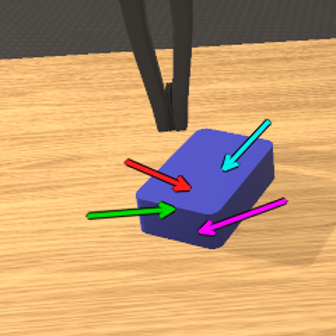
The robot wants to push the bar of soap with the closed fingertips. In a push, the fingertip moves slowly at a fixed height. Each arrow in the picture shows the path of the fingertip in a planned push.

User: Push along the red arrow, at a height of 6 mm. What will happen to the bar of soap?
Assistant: It slides along with almost no turn.
